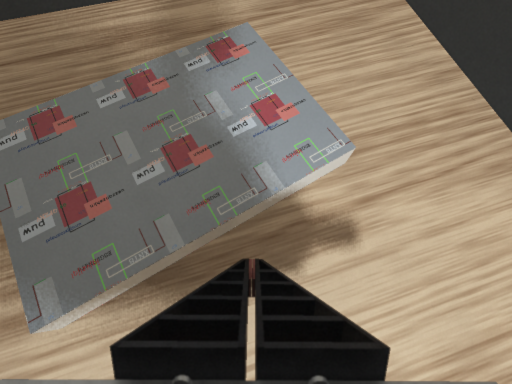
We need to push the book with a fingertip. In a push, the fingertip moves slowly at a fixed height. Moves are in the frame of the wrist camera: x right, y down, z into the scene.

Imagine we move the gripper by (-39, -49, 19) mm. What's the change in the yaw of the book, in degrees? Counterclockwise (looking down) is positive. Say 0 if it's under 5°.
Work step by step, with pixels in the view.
The push goes from (252, 267) to (188, 176).
In the view, it goes mostly up.
The center of mass is at (171, 147). Projected to the push's height, it's at (169, 143).
The push's line passes through the center of mass.
Pushing up, through the center of mass, slides it with almost no turn.
Answer: 0
